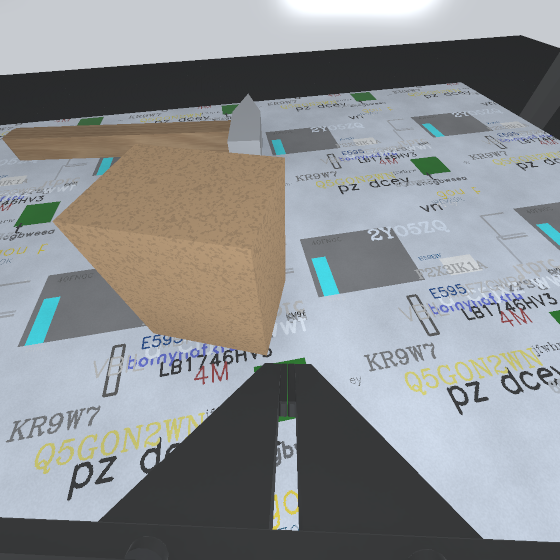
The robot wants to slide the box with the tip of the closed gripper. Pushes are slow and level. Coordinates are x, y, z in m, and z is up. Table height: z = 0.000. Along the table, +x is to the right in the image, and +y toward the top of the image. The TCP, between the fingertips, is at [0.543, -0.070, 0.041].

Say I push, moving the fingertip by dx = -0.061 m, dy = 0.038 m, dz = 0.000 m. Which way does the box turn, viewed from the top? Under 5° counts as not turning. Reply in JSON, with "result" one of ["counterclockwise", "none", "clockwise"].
{"result": "clockwise"}

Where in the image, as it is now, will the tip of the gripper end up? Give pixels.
[153, 287]

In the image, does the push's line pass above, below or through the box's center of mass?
Below it

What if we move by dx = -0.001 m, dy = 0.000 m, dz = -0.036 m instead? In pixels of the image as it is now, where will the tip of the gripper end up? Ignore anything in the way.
[284, 394]

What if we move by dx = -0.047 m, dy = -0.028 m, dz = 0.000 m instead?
[138, 457]

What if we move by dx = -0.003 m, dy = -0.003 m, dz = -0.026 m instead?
[280, 394]

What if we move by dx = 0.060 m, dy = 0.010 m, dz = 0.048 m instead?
[529, 262]
